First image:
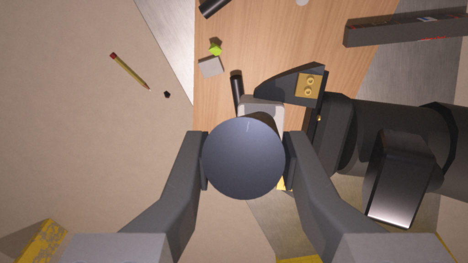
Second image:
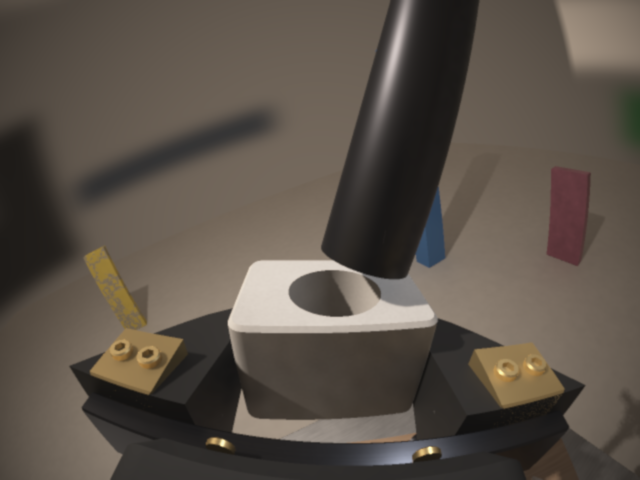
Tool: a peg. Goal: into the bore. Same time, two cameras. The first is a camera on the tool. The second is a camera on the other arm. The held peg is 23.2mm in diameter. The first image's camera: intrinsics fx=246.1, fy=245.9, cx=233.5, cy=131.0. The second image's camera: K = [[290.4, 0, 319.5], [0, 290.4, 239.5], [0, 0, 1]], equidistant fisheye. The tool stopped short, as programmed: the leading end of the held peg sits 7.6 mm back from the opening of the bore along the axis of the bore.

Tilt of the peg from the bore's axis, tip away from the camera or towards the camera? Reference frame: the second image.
Towards

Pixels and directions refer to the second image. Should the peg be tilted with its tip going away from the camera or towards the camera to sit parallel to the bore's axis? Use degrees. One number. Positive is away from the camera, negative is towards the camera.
6.4

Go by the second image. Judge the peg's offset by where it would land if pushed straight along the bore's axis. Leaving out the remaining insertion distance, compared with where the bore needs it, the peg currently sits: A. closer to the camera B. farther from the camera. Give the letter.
B

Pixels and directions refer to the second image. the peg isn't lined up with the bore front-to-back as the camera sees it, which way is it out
back, away from the camera
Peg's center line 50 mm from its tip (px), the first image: (256, 134)
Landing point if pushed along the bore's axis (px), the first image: (259, 123)

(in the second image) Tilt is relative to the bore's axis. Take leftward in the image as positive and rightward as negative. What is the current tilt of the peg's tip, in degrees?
14.0°

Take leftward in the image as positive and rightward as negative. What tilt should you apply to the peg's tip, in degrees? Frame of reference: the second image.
-14.0°
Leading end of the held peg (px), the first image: (260, 127)
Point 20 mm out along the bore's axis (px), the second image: (337, 213)
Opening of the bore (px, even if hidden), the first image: (262, 133)
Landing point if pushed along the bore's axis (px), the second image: (362, 285)
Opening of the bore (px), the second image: (334, 290)
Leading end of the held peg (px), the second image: (364, 258)
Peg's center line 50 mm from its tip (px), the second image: (419, 69)
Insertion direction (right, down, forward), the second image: [-0.01, 0.94, 0.34]
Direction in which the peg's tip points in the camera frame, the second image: [-0.26, 0.93, 0.26]

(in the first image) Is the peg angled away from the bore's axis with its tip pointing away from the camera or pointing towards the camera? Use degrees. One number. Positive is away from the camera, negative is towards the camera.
15.2
